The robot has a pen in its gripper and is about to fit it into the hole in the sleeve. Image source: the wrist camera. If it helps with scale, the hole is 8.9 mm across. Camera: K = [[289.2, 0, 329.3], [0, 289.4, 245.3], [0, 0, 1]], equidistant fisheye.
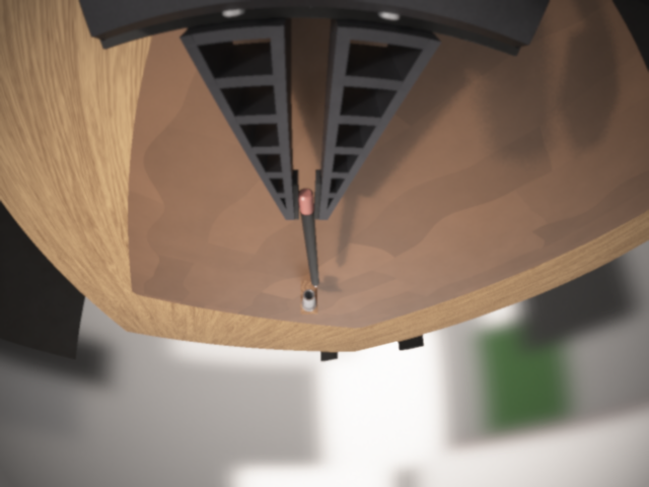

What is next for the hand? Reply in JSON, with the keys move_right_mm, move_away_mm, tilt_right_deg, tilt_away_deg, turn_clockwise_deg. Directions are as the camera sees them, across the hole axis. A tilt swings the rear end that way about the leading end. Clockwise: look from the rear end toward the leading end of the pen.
{"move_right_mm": -6.4, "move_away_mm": 0.3, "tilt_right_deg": 3, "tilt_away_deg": 2, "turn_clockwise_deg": 0}
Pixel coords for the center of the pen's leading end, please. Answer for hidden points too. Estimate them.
[315, 286]
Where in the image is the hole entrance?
[308, 294]
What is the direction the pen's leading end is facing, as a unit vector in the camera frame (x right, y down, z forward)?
[-0.01, 0.43, 0.90]
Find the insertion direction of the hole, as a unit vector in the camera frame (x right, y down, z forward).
[-0.06, 0.45, 0.89]
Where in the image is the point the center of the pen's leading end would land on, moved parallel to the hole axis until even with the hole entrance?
[315, 295]
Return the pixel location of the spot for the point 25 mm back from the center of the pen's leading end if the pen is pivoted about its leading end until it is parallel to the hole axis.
[316, 276]
